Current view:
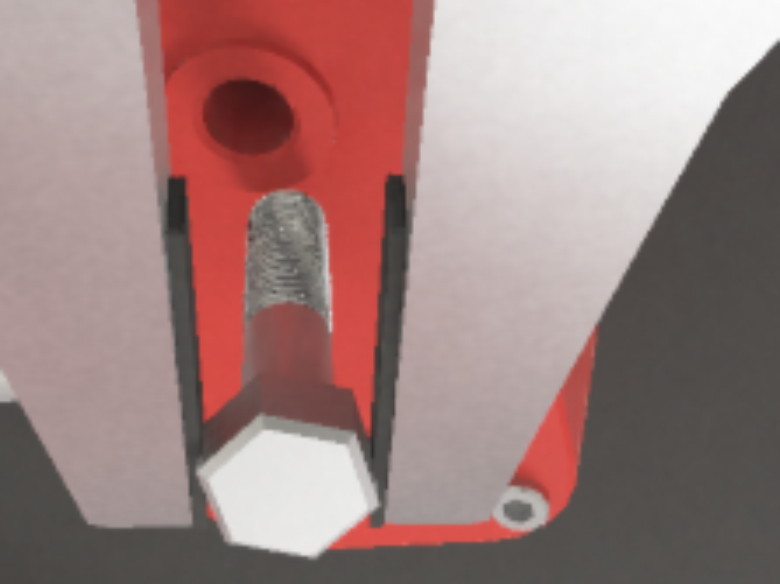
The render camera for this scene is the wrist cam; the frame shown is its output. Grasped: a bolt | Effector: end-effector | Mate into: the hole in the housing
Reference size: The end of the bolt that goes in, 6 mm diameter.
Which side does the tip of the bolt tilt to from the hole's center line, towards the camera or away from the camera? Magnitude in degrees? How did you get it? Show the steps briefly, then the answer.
Tip at (286, 222)
30 mm back along its center line: (288, 423)
If it were straight, that would be at (190, 474)
The difference has a component of 72.2 px towards the camera
At about 11.46 px/mm, that's 72.2 / 11.46 = 6.3 mm
Its rear end leans asin(6.3 / 30) = 12° that way, so its tip points away from the camera
Answer: Away, 12°
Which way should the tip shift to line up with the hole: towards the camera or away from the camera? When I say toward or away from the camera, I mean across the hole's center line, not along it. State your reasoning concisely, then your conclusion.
Tip at (286, 222), hole at (245, 121)
Gap along the axis ≈ 2.4 mm
Pushed straight in, it lands at (293, 206)
Its miss has a component of 62.9 px away from the camera
Scale that way ≈ 10.61 px/mm
Offset = 62.9 / 10.61 = 5.9 mm
Answer: Towards
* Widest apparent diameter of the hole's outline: 93 px
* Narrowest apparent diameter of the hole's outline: 74 px
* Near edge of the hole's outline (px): (260, 86)
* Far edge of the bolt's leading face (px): (274, 253)
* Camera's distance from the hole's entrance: 12.9 cm
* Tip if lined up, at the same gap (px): (238, 136)
